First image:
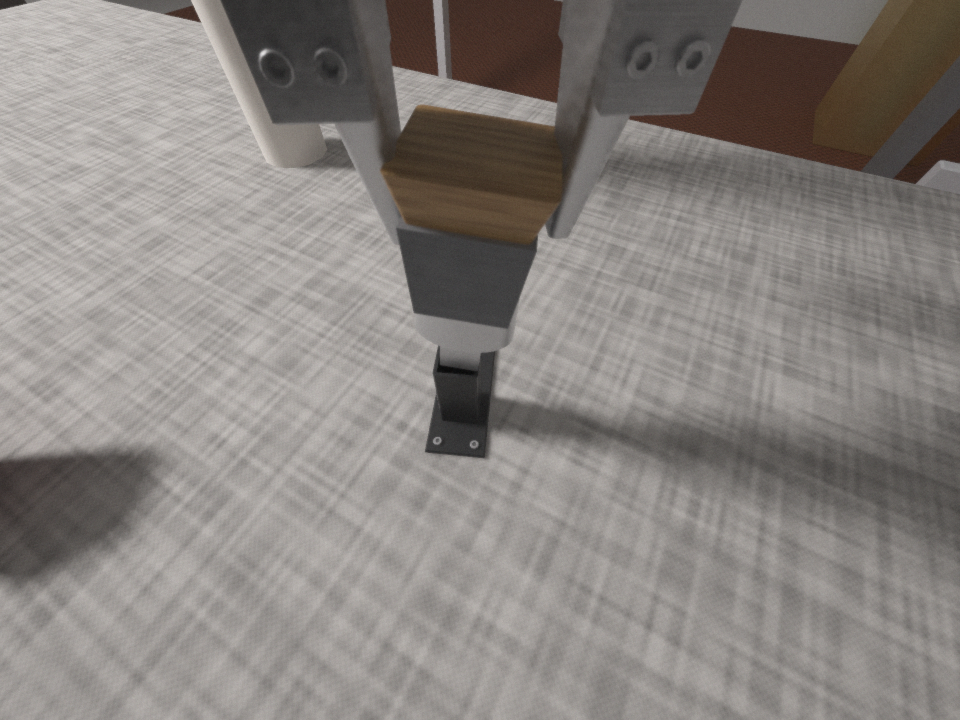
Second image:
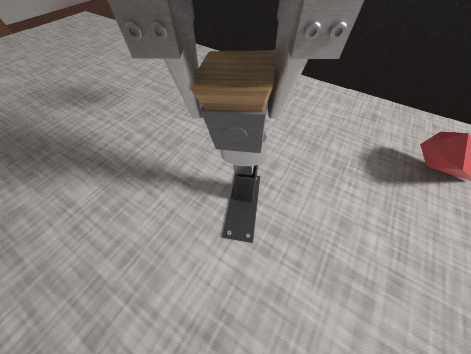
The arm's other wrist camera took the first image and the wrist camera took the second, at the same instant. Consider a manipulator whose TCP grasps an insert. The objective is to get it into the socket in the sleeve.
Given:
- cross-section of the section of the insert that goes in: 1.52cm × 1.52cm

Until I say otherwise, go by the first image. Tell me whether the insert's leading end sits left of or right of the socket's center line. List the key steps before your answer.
Tip at x=461, y=353, socket at x=457, y=358
Gap along the axis ≈ 3.6 mm
Pushed straight in, it lands at x=462, y=358
Its miss has a component of 4.5 px right
Scale that way ≈ 2.4 px/mm
Offset = 4.5 / 2.4 = 1.9 mm
So: Right
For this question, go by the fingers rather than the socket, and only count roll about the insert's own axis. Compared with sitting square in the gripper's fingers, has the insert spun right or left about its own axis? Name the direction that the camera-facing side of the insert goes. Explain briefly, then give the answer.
Across its tip, its midline runs from x=444, y=350 to x=479, y=356
Square in the fingers, that would run from x=444, y=353 to x=479, y=353
So it's rolled about 11° left
So: Left
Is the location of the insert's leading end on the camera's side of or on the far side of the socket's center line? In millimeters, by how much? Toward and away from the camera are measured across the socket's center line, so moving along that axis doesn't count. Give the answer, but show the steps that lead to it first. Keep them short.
The first image: tip at x=461, y=353, socket at x=457, y=358
The second image: tip at x=244, y=167, socket at x=246, y=169
Let g be the gap along the axis, d the offset away from the first image's camera, and s the offset to the right in the first image
s ≈ 1.9 mm
In the first image it looks 1.7 mm out along the axis: 0.57 g + 0.82 d - 0.01 s = 1.7
In the second image it looks 2.2 mm out along the axis: 0.58 g - 0.8 d - 0.11 s = 2.2
Solving: g = 3.6 mm, d = -0.4 mm
So: Camera's side, 0.4 mm
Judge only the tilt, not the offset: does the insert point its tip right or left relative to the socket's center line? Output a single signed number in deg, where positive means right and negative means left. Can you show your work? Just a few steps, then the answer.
Tip at x=461, y=353
50 mm back along its center line: x=470, y=256
If it were straight, that would be at x=455, y=257
The difference has a component of 15.6 px right
At about 3.33 px/mm, that's 15.6 / 3.33 = 4.7 mm
Its upper end leans asin(4.7 / 50) = 5° that way, so its tip points left
So: -5
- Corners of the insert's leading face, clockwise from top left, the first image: x=447, y=337, x=481, y=342, x=476, y=371, x=441, y=365
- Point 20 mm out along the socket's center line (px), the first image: x=455, y=327
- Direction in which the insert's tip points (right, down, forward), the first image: [-0.09, 0.57, 0.82]
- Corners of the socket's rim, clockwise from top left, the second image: x=239, y=161, x=256, y=163, x=254, y=178, x=236, y=175
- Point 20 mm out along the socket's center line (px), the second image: x=247, y=154
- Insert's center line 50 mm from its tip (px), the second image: x=240, y=120
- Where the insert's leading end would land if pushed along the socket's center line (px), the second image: x=244, y=169
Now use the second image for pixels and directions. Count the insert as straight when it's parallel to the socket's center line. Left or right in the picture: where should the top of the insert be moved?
Right
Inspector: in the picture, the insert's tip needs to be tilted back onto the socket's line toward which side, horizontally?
Left
